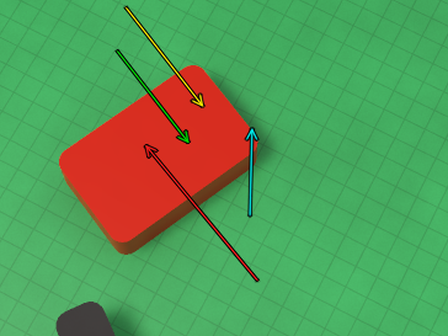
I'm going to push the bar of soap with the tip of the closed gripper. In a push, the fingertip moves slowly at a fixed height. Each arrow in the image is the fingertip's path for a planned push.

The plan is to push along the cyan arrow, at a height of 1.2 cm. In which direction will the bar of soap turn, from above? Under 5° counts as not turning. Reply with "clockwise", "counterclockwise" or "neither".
counterclockwise
